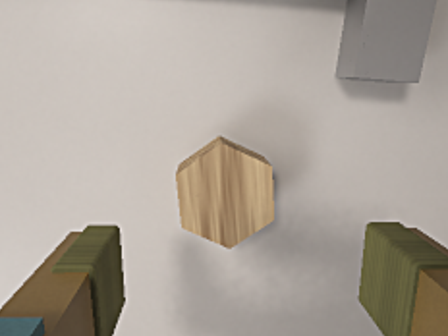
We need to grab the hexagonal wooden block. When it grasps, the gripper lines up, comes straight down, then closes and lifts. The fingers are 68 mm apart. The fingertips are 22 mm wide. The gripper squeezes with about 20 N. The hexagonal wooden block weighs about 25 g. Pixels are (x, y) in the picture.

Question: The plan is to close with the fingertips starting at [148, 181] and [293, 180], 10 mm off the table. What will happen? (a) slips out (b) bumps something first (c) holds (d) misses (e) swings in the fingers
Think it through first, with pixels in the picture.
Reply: Way in: clear.
The fingers overlap it by 18 mm from their tips.
Width at the pads: 42 mm
Once gripped, the pads press on it head-on.
Weight: about 25 g
Center of mass: [224, 190], 4 mm horizontally from the middle of where it's gripped
The pads can hold that.
Answer: c
